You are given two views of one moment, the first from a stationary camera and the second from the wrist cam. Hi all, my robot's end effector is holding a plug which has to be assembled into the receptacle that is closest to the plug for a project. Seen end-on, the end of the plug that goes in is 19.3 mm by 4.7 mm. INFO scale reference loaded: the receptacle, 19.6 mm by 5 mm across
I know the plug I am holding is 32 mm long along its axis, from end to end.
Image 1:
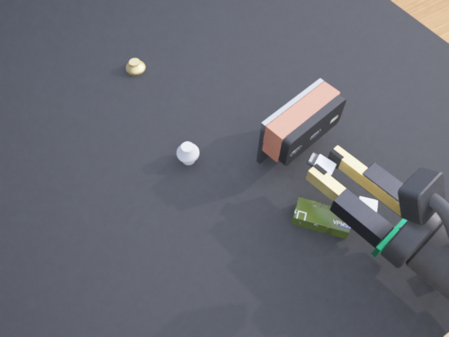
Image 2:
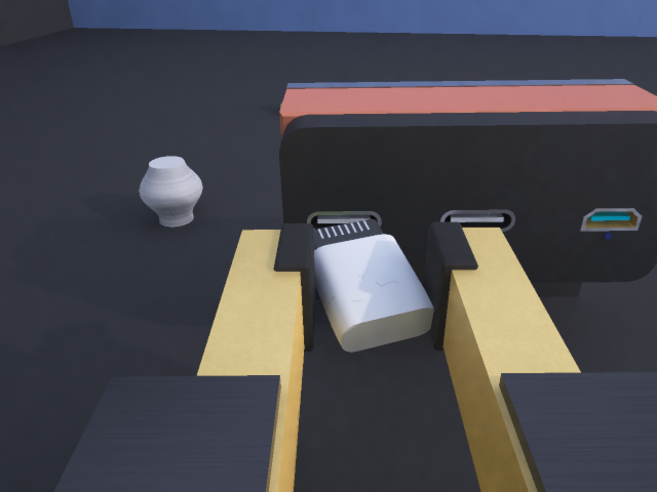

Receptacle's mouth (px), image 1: (295, 150)
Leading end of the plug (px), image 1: (309, 157)
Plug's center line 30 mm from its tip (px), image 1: (330, 170)
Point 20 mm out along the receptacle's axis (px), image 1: (307, 160)
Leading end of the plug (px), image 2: (340, 231)
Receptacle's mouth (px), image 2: (344, 222)
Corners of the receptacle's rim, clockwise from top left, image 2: (310, 215), (377, 214), (376, 229), (311, 230)
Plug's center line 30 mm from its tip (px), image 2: (385, 321)
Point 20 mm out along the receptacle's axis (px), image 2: (345, 258)
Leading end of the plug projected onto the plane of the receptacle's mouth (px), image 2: (340, 193)
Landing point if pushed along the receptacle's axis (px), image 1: (296, 146)

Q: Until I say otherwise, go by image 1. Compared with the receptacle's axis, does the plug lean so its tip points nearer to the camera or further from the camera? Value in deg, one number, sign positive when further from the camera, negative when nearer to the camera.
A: -20

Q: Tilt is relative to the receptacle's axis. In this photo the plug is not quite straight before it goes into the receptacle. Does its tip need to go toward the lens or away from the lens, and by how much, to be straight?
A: Away from the lens, 20°

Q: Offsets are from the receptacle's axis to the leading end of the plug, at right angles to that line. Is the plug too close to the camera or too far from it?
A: Too close

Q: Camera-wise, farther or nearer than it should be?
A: Nearer

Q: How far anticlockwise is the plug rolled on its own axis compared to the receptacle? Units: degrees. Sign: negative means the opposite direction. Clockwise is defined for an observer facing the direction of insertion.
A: 0

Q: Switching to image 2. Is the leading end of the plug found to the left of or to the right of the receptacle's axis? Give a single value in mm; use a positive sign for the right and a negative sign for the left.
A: -1
